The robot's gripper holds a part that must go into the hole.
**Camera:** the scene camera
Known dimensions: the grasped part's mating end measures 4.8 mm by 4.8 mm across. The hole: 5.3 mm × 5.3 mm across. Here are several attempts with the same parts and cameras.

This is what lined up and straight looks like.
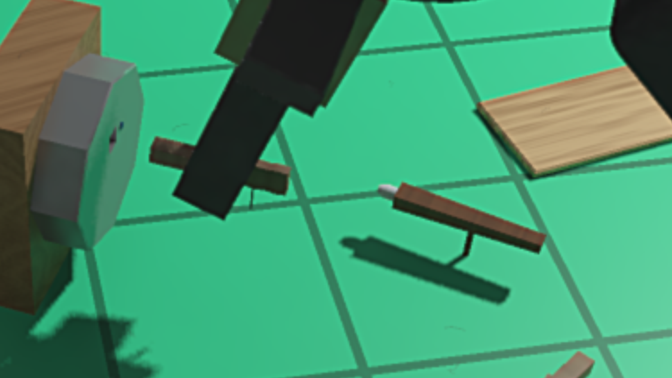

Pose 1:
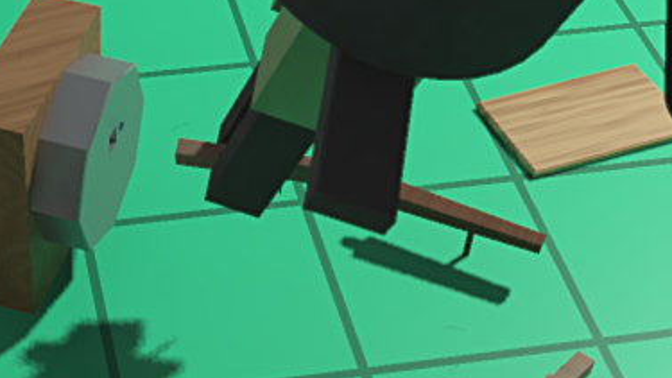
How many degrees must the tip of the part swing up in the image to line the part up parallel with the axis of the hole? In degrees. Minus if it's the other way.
5.1
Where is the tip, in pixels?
(176, 151)
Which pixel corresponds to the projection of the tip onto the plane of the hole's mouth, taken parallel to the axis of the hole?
(112, 135)

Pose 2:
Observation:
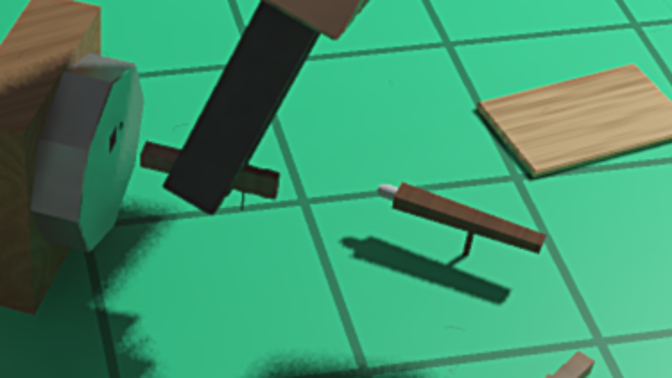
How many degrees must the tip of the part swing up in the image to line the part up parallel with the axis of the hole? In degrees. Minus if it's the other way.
0.0
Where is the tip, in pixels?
(143, 153)
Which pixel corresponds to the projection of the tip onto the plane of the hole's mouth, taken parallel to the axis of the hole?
(113, 146)
